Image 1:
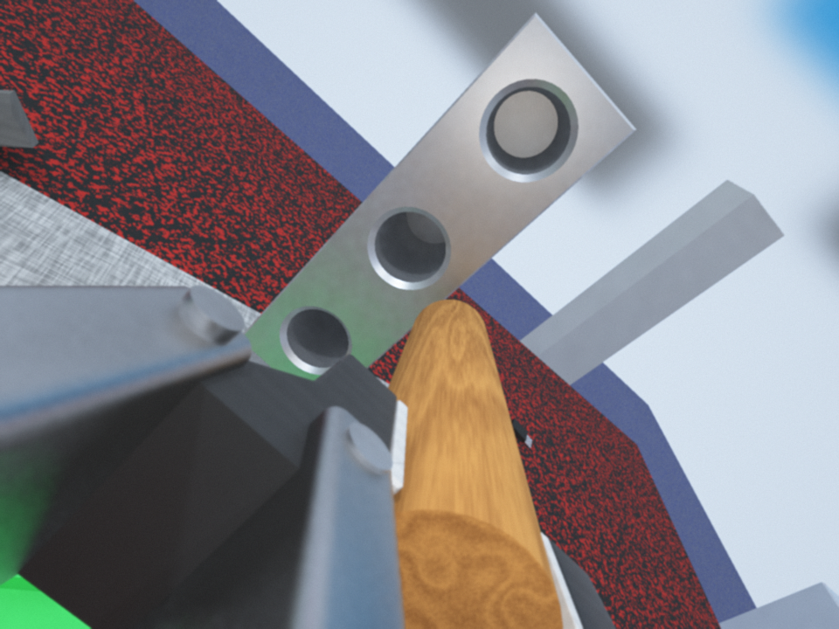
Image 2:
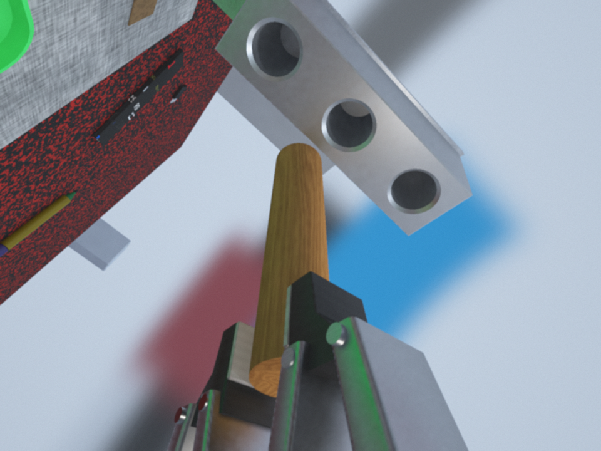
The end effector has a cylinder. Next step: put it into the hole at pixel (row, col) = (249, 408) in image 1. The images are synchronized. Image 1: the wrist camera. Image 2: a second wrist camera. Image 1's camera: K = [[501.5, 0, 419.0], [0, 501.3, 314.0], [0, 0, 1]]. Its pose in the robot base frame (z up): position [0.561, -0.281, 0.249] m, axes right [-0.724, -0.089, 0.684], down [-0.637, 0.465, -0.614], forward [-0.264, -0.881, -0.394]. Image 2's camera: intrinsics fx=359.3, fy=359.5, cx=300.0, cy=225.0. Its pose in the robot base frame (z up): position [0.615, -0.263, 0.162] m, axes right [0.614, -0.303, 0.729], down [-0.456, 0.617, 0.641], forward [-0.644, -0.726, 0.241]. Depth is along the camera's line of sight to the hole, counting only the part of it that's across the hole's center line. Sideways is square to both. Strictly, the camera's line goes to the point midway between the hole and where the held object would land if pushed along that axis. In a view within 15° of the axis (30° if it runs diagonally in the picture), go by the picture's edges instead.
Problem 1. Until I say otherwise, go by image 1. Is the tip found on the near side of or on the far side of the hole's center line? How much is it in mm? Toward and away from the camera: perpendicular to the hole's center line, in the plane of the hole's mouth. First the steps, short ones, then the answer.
Image 1: tip at (449, 336), hole at (408, 249)
Image 2: tip at (298, 163), hole at (348, 126)
Let g be the gap along the axis, d the offset away from image 1's camera, and s the offset to the right in image 1
s ≈ 24.6 mm
In image 1 it looks 14.4 mm out along the axis: 0.33 g + 0.92 d - 0.21 s = 14.4
In image 2 it looks 26.1 mm out along the axis: 0.34 g - 0.11 d + 0.93 s = 26.1
Solving: g = 14.7 mm, d = 16.0 mm
So: far side, 16.0 mm

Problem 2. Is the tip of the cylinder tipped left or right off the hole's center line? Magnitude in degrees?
left, 1°

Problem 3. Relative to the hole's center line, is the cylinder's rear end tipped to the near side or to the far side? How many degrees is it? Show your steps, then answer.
Tip at (449, 336)
50 mm back along its center line: (445, 387)
If it were straight, that would be at (422, 425)
The difference has a component of 41.9 px to the near side
At about 3.64 px/mm, that's 41.9 / 3.64 = 11.5 mm
Its rear end leans asin(11.5 / 50) = 13° that way, so its tip points to the far side
So: near side, 13°
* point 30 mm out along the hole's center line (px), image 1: (387, 277)
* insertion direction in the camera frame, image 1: [0.18, -0.38, 0.91]
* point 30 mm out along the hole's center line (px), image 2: (341, 148)
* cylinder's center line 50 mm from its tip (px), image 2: (296, 223)
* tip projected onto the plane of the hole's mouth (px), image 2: (304, 152)
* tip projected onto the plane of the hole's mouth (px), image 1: (454, 318)

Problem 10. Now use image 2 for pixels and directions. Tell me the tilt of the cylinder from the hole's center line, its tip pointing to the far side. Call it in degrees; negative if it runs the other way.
-1

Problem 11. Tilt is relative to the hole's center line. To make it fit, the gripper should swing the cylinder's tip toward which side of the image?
Right

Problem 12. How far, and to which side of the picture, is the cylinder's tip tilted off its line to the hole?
13° to the left
